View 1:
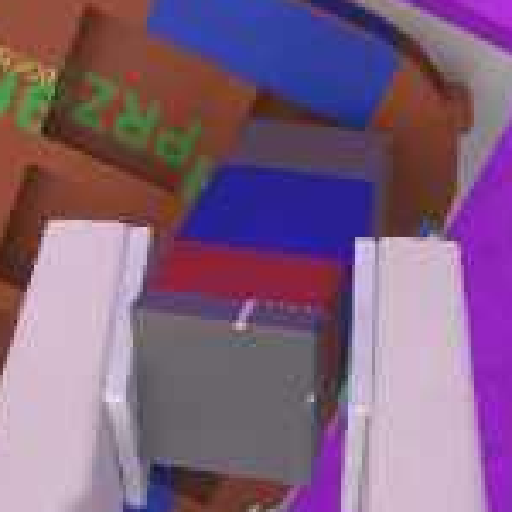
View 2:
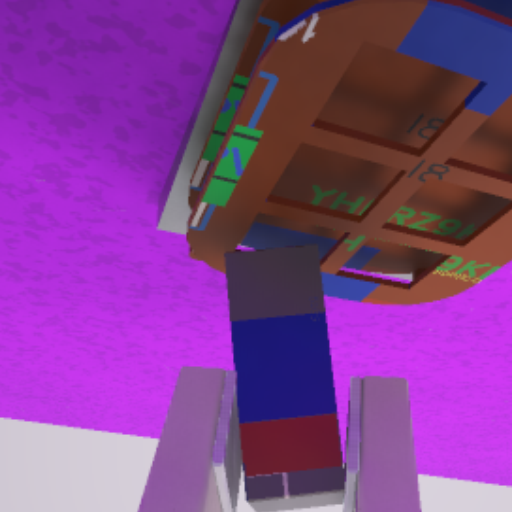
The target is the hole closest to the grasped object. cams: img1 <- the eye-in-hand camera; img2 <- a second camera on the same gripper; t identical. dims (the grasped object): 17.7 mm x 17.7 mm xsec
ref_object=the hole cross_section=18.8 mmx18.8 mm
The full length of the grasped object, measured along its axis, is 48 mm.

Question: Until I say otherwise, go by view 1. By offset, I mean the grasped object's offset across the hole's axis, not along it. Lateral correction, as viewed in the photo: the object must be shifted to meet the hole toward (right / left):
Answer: Left
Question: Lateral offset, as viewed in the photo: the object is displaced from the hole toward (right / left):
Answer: Right
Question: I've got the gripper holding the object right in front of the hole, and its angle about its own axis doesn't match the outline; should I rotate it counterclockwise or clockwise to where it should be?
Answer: Rotate it 22° clockwise.
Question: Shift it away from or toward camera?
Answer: Away
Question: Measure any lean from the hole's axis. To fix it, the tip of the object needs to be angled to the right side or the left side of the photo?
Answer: It needs to be angled to the left side.
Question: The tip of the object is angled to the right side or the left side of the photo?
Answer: It is angled to the right side.
